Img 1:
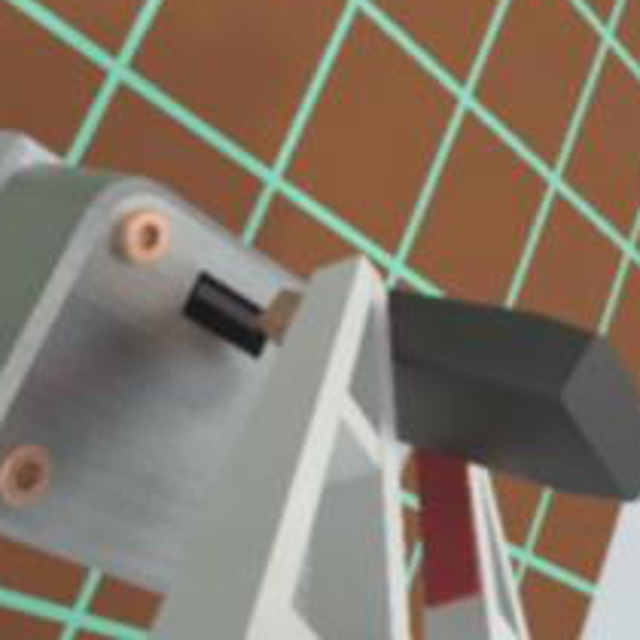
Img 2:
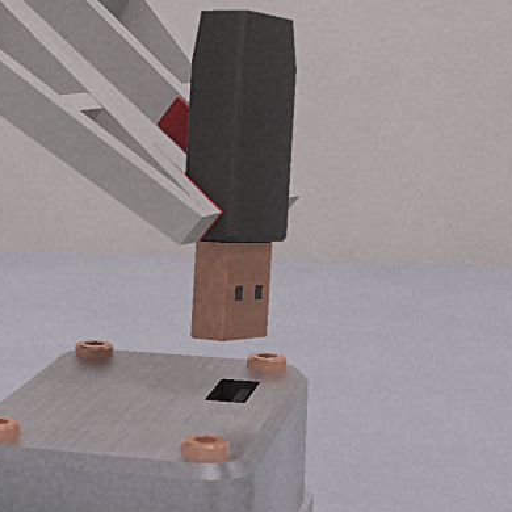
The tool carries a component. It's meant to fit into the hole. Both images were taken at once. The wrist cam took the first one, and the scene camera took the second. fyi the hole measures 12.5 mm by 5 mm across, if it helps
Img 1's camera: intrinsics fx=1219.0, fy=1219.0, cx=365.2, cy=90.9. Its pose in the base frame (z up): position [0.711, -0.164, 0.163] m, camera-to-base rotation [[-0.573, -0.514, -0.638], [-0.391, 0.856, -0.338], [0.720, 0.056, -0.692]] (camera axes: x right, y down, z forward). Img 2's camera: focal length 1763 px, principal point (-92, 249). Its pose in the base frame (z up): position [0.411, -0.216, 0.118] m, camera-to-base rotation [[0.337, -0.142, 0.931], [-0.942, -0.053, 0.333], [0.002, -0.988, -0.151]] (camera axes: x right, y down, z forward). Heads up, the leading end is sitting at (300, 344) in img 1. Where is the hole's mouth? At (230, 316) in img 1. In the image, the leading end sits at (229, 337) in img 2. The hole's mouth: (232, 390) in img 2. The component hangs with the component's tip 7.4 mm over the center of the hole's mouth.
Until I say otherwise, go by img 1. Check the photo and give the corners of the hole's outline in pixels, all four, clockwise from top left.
(201, 268), (278, 317), (258, 361), (179, 314)
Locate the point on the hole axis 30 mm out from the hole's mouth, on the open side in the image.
(456, 380)
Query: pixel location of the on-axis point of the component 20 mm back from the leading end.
(439, 377)
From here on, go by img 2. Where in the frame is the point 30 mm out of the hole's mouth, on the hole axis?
(240, 151)
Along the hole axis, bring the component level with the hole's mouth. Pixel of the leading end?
(227, 396)
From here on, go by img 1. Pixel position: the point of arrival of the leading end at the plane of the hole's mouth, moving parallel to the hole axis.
(251, 330)
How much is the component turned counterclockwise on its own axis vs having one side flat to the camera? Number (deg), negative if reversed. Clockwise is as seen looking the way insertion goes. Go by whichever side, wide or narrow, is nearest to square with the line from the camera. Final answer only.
-31
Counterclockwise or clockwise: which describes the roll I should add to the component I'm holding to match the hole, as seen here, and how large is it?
Counterclockwise, 18°.
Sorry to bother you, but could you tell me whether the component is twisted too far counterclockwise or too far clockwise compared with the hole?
Clockwise
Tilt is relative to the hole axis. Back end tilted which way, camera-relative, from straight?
Toward the camera.
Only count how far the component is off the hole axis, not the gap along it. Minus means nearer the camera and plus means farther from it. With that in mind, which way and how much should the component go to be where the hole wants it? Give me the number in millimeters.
-3 mm
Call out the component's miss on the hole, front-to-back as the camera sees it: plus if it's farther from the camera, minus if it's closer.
+3 mm
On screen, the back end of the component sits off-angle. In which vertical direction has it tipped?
Up
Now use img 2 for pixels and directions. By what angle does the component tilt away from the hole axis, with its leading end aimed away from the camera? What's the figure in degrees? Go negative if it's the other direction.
-7
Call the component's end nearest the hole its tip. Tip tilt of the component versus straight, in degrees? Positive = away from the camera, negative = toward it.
-7°
